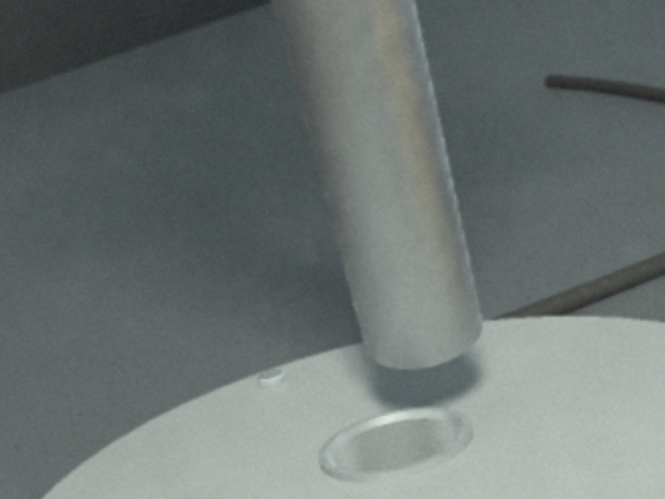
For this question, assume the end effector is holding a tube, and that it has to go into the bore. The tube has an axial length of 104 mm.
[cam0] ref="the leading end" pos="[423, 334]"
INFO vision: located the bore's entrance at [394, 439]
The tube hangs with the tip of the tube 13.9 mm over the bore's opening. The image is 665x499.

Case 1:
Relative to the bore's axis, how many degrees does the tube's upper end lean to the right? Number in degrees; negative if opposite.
-1

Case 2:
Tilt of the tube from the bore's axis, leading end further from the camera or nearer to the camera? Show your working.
If it were straight, the tube would be seen about 71° from end-on
It's seen about 58° from end-on
Its upper end leans 71 - 58 = 13° nearer to the camera, so its leading end points further from the camera
Answer: further

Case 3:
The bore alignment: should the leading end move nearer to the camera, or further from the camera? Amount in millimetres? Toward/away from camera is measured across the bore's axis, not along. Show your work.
Leading end at [423, 334], bore at [394, 439]
Gap along the axis ≈ 13.9 mm
Pushed straight in, it lands at [441, 411]
Its miss has a component of 17.1 px further from the camera
Scale that way ≈ 2.26 px/mm
Offset = 17.1 / 2.26 = 7.6 mm
Answer: nearer, 7.6 mm
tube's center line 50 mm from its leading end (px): [353, 45]
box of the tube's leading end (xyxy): [365, 301, 482, 369]
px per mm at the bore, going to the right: 6.2
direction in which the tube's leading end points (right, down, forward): [0.17, 0.77, 0.62]
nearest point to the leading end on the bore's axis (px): [376, 360]
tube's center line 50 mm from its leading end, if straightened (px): [355, 23]
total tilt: 14°
